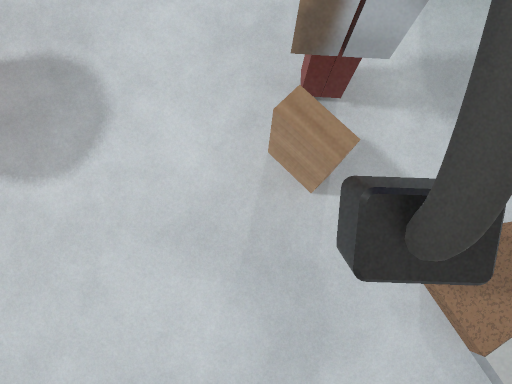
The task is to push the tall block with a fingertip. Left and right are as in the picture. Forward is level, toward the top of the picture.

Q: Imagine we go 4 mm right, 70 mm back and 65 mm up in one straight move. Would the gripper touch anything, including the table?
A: Yes
